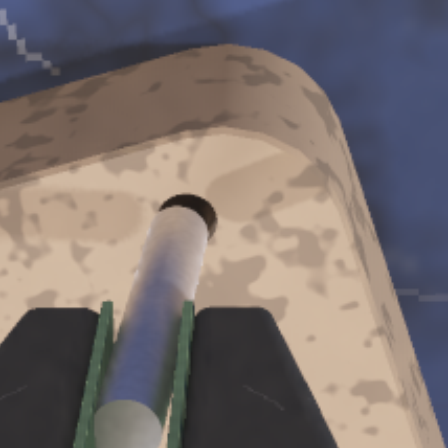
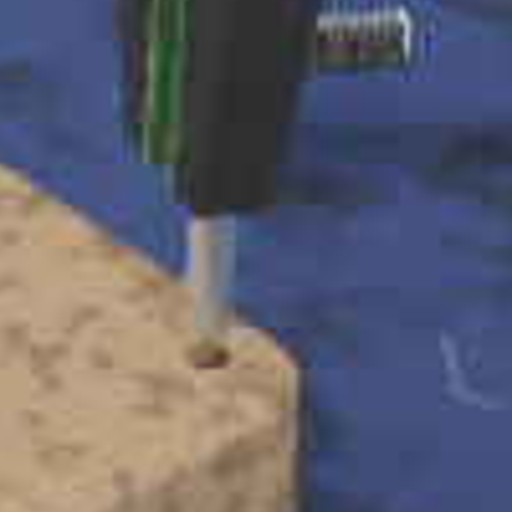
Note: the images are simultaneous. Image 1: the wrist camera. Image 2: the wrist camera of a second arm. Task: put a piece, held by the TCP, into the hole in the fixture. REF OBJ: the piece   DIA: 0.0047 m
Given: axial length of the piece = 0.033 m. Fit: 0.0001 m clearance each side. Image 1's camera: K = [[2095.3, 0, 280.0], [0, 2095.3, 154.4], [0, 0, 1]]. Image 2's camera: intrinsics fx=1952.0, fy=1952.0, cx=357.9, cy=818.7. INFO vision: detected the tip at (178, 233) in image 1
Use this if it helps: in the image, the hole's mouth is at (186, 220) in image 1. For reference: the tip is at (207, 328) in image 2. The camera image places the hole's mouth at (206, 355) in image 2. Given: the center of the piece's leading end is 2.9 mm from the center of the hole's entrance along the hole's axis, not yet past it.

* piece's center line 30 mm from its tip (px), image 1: (131, 411)
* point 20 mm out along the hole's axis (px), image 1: (174, 351)
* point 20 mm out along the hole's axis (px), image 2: (205, 183)
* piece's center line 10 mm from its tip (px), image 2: (213, 240)
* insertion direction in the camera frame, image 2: [-0.05, 0.66, 0.75]
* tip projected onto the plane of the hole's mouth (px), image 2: (207, 351)
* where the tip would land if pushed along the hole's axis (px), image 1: (180, 216)
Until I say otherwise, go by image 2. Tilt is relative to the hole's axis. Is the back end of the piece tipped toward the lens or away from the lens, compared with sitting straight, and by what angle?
Away from the lens, 5.0°
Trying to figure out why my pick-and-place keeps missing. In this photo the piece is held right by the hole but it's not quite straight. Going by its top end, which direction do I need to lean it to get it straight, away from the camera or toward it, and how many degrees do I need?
Toward the camera, 5.0°
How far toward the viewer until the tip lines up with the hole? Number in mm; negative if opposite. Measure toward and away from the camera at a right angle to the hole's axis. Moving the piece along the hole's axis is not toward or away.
0.6
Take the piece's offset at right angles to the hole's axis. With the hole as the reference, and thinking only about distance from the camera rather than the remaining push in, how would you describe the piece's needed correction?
Closer to the camera
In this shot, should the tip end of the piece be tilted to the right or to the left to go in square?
It should be tilted to the right.
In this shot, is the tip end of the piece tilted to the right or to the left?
It's tilted to the left.
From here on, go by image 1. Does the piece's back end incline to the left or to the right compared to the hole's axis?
left
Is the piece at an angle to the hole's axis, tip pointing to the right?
yes
